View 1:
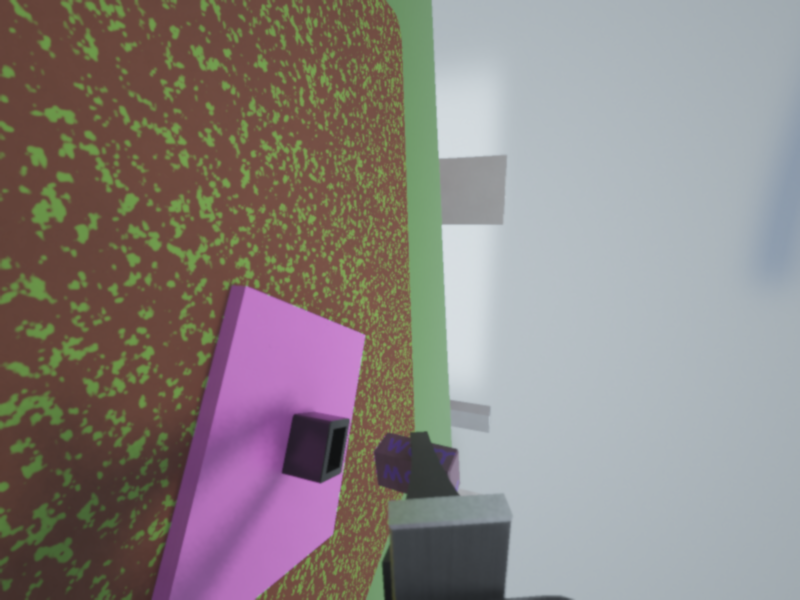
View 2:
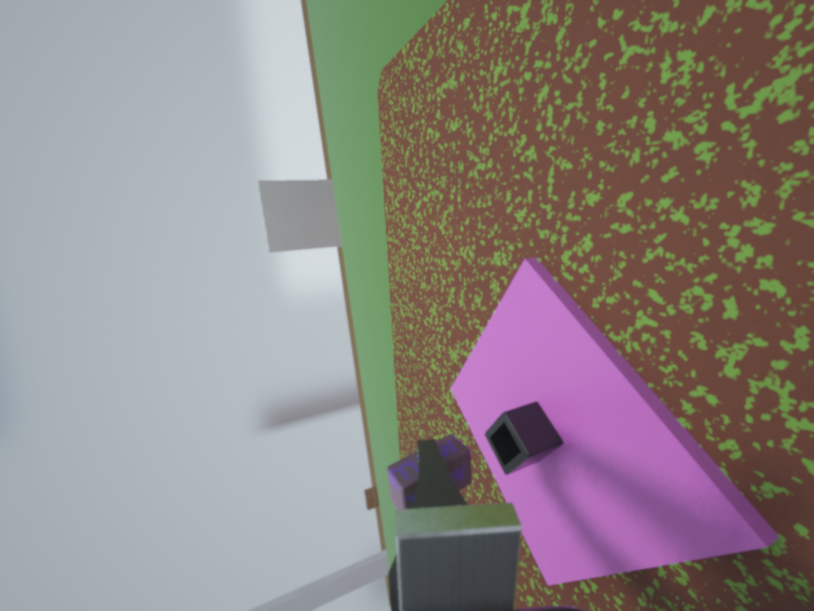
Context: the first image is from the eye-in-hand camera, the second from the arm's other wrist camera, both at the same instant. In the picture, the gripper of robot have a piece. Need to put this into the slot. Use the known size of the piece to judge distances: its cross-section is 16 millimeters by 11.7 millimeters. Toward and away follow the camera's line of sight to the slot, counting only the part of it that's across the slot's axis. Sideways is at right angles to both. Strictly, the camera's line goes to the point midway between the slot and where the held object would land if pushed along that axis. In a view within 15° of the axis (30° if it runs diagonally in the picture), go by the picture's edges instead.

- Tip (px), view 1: (381, 457)
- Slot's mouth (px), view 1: (336, 448)
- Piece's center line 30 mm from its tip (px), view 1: (454, 477)
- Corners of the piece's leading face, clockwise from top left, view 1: (386, 434), (389, 463), (377, 482), (373, 451)
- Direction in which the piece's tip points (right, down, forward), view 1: [-0.90, -0.04, 0.43]
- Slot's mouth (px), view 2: (504, 444)
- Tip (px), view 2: (462, 457)
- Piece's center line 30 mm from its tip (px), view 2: (396, 494)
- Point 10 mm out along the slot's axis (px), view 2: (484, 451)
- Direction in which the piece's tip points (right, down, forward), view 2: [0.85, -0.24, 0.46]
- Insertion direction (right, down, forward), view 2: [0.91, -0.15, 0.38]
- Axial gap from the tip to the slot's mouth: 19.7 mm
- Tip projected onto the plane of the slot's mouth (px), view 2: (502, 442)
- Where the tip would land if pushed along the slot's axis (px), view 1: (337, 448)
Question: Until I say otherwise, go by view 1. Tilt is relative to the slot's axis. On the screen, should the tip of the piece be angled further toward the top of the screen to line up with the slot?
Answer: No
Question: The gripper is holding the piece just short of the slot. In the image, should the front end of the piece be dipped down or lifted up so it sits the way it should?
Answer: down
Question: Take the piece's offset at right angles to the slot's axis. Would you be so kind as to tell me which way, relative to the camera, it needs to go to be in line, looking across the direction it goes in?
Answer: Toward the camera
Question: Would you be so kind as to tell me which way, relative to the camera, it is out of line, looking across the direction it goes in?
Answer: Away from the camera
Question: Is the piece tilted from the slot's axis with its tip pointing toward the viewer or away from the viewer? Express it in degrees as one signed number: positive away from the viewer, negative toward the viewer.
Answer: 8
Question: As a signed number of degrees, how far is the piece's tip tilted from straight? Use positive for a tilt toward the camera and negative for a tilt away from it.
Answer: -8°
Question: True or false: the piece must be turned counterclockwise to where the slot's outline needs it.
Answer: False
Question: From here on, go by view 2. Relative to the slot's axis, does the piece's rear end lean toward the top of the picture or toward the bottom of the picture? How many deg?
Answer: Down, 8 deg
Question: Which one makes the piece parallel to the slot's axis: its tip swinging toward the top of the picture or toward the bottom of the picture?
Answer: Down
